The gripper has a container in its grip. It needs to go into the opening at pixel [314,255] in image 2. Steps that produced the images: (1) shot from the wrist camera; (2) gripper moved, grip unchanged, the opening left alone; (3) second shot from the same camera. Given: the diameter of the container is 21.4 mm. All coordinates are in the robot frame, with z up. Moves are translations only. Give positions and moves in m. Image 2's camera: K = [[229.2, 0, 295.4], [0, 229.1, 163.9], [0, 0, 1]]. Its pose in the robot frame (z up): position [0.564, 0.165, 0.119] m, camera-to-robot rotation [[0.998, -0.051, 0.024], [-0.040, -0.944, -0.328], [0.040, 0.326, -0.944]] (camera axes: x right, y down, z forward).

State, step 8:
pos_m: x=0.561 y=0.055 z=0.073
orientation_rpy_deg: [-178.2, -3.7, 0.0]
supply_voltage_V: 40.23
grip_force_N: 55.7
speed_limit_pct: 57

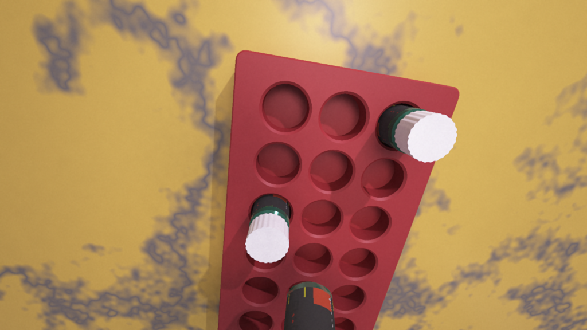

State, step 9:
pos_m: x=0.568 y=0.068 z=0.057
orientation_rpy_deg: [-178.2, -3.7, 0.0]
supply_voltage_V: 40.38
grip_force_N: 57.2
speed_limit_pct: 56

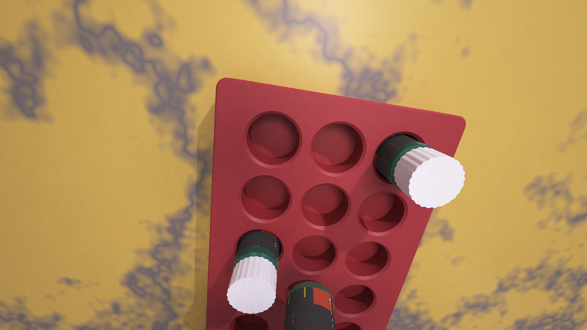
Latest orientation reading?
[-178.2, -3.7, 0.0]
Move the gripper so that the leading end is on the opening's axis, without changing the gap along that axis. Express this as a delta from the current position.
x=0.005 y=0.006 z=0.000
